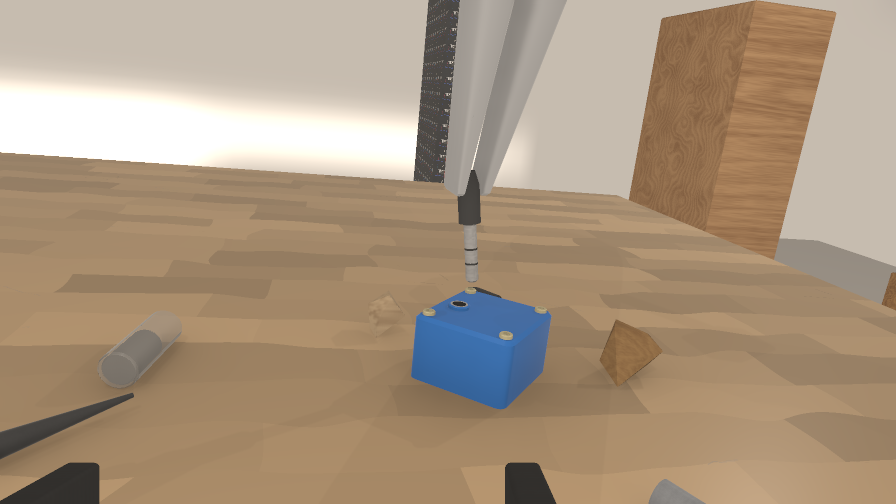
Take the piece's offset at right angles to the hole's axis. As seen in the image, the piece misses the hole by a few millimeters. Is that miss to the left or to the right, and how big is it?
To the right, 5.2 mm

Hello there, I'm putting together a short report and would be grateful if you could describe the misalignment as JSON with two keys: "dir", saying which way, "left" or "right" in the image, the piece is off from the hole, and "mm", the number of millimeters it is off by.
{"dir": "right", "mm": 5.2}

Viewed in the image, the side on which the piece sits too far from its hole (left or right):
Right

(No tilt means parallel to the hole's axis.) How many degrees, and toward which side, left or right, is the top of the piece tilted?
8 degrees, left

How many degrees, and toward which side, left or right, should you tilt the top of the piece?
8 degrees, right

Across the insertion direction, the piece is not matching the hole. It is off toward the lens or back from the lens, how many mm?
Back from the lens, 5.0 mm.

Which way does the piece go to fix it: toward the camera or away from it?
Toward the camera, 5.0 mm.
